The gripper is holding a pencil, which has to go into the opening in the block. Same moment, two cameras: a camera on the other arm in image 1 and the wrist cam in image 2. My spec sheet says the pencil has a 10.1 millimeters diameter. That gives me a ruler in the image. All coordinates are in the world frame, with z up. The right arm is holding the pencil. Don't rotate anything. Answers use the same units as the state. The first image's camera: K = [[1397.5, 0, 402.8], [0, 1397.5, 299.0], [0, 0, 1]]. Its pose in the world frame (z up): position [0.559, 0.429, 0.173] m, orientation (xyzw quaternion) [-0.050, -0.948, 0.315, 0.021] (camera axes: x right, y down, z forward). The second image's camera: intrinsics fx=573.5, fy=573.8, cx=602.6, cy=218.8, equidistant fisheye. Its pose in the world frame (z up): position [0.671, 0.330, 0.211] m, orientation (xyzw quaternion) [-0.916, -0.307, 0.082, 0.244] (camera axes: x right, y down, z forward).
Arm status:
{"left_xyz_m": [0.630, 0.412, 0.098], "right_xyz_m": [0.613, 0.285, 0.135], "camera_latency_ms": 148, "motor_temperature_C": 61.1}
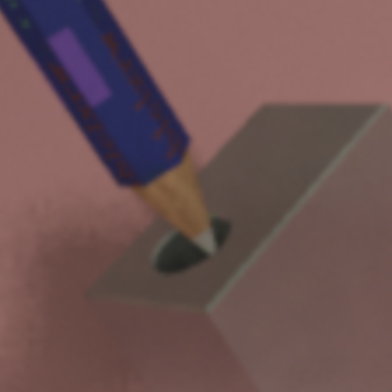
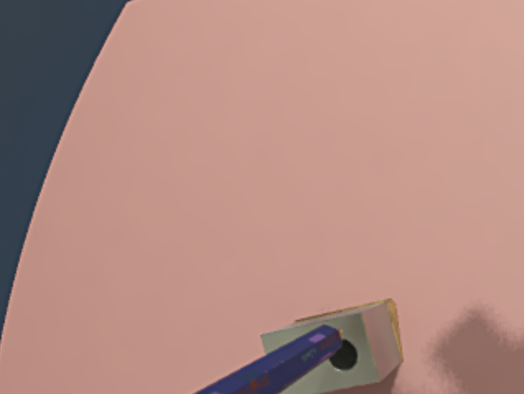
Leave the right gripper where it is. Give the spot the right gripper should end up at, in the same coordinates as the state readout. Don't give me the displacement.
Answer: [0.613, 0.285, 0.135]
